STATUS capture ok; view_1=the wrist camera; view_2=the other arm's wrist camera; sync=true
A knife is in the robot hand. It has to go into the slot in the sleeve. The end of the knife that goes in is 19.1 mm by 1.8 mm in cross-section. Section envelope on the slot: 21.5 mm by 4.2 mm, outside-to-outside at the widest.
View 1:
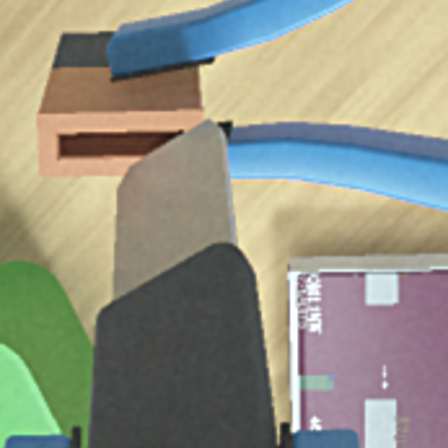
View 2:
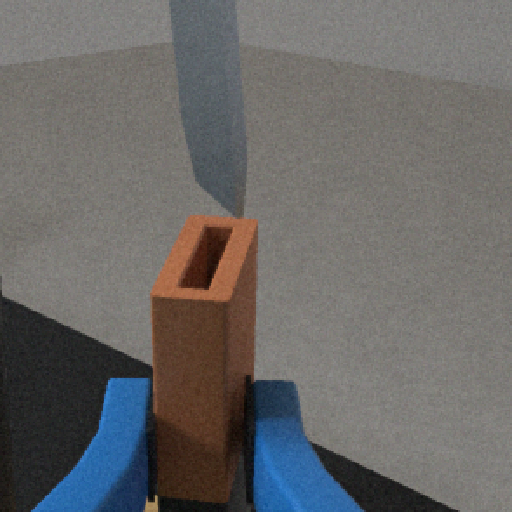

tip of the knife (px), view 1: (170, 144)
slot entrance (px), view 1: (120, 144)
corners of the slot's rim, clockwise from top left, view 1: (57, 133), (183, 130), (183, 154), (58, 157)
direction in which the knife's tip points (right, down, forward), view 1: [0.01, -0.53, 0.85]
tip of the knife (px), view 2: (218, 199)
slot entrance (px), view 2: (207, 254)
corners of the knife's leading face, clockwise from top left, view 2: (196, 182), (202, 181), (243, 217), (236, 218)
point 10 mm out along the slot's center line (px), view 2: (207, 189)
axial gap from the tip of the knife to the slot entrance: 12.2 mm
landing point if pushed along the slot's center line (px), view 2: (218, 281)
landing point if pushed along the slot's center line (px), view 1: (170, 125)
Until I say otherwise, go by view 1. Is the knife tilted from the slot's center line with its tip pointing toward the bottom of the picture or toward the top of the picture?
up
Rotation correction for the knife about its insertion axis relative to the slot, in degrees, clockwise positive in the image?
+31
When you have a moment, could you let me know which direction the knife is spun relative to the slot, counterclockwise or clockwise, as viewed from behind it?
Counterclockwise
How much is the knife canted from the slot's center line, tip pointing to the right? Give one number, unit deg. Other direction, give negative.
-1
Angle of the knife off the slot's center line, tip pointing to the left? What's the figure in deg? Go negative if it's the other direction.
1
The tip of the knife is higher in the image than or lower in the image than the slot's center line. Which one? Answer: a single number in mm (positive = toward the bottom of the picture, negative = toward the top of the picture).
-3.4
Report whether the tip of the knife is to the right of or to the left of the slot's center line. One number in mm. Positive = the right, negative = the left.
8.4
